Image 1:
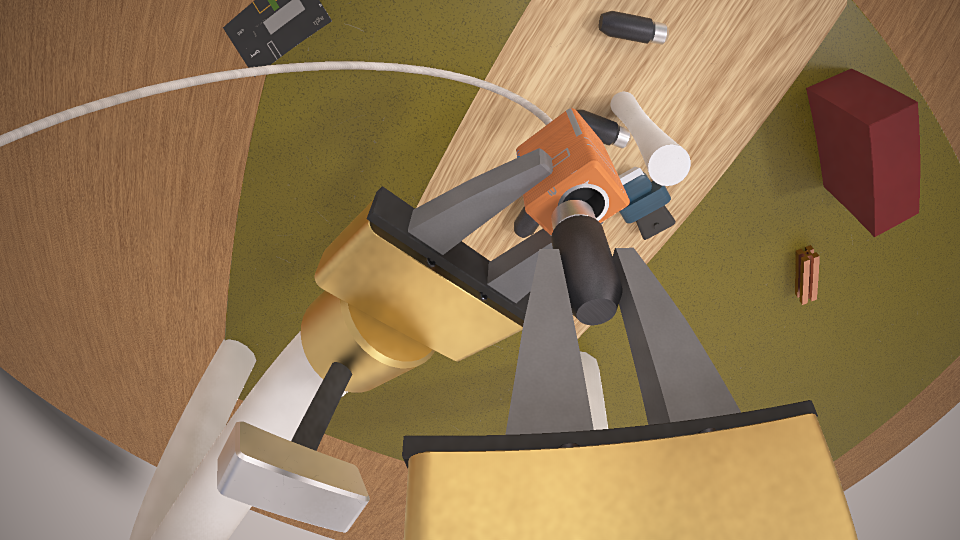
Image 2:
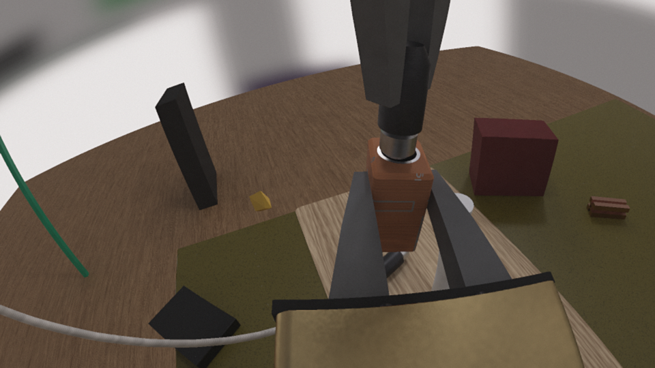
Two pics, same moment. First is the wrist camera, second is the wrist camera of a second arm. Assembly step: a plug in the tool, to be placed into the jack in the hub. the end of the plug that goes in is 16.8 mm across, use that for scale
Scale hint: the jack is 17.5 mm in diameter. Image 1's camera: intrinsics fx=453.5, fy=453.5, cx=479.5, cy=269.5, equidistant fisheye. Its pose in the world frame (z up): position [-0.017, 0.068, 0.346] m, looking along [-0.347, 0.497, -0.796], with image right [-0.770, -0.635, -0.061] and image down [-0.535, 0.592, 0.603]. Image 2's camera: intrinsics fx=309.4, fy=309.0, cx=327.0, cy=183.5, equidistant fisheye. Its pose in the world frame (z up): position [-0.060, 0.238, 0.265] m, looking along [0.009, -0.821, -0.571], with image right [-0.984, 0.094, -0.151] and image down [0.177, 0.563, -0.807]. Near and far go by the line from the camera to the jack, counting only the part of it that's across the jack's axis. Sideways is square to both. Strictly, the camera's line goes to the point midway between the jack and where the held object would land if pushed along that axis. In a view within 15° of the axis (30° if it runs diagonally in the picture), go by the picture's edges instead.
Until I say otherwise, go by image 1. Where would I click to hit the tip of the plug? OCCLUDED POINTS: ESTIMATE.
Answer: (571, 213)

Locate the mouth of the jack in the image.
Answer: (583, 205)

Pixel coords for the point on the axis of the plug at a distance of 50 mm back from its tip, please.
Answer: (596, 311)

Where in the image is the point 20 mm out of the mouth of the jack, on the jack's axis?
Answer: (593, 238)

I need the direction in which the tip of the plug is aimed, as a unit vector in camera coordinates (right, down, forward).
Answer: [-0.01, -0.70, 0.72]

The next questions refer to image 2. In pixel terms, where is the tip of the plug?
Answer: (396, 152)

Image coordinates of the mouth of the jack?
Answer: (398, 151)

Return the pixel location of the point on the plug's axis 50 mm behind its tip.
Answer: (407, 44)

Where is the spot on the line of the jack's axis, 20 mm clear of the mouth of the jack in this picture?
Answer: (403, 113)

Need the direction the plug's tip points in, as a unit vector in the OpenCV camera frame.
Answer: [0.01, 0.79, 0.61]

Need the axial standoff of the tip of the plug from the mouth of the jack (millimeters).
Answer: 2.7 mm

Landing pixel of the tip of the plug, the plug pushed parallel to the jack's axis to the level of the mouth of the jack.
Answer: (396, 157)

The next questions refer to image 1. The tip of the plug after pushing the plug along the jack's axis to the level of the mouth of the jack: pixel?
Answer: (570, 209)

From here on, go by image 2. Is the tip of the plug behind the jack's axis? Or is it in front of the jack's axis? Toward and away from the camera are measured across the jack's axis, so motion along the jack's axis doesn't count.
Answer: In front

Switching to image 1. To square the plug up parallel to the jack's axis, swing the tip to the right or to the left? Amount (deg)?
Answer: 0 deg
